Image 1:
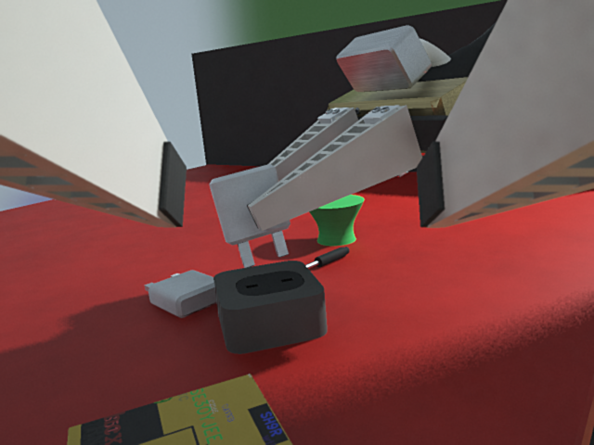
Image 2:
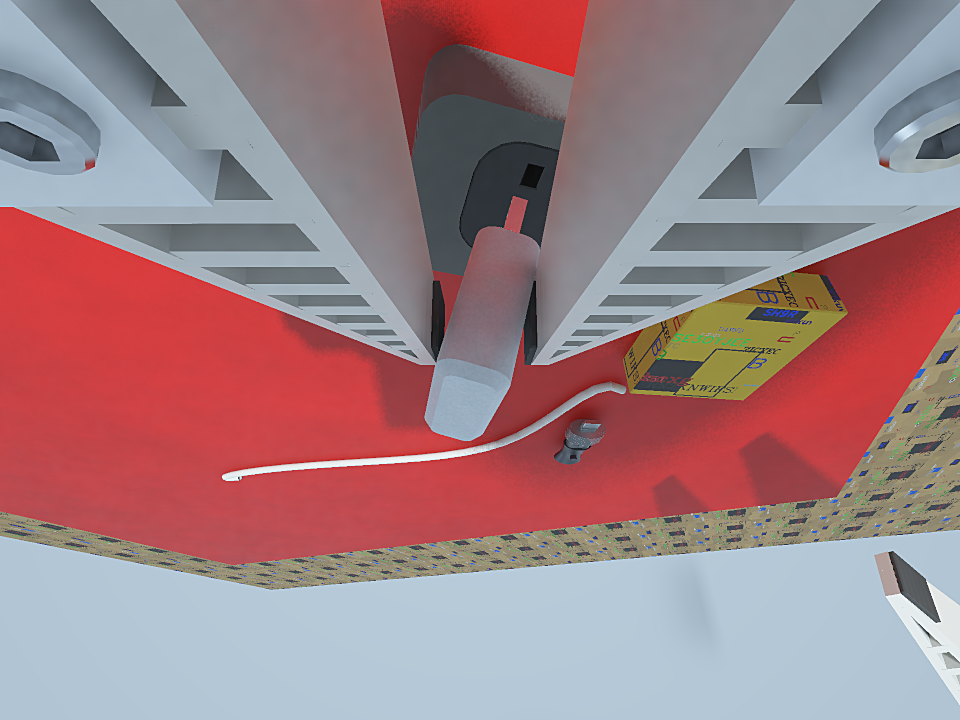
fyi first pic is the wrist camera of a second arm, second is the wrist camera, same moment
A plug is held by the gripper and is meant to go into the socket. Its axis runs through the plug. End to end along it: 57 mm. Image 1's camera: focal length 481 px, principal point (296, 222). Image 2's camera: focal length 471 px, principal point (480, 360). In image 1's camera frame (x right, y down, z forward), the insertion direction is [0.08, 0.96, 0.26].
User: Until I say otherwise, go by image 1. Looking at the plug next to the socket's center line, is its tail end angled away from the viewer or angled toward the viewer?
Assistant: Away
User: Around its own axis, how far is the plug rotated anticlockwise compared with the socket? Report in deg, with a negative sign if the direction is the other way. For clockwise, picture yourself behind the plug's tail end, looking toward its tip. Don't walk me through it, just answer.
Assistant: 4
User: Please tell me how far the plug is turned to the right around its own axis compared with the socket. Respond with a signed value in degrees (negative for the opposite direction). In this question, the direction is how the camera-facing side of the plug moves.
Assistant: 4
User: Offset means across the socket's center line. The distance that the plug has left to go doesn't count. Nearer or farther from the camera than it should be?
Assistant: farther
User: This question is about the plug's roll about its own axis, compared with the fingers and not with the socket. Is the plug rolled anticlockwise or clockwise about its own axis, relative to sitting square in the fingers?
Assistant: Clockwise
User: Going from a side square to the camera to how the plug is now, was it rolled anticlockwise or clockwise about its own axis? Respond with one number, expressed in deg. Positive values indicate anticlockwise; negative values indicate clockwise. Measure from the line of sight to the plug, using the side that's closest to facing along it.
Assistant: 11
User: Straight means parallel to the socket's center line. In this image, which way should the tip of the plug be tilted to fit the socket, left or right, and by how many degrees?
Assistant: Left, 10 degrees
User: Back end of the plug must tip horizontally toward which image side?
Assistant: Right
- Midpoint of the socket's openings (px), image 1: (269, 282)
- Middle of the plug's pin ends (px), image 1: (266, 261)
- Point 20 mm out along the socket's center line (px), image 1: (266, 251)
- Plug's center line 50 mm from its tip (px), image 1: (244, 182)
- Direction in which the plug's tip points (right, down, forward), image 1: [0.26, 0.96, 0.10]
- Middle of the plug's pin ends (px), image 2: (508, 234)
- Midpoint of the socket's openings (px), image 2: (519, 208)
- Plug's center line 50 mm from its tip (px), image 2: (466, 387)
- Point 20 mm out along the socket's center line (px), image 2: (523, 254)
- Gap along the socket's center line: 0.013 m
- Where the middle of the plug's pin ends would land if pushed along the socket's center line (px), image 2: (506, 205)
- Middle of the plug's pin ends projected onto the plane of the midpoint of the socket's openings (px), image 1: (268, 280)
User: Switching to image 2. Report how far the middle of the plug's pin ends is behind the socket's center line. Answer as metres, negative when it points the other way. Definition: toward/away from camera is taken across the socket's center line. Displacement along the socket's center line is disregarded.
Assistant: -0.001
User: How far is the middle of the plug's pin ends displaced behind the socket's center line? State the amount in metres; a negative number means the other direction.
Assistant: -0.001
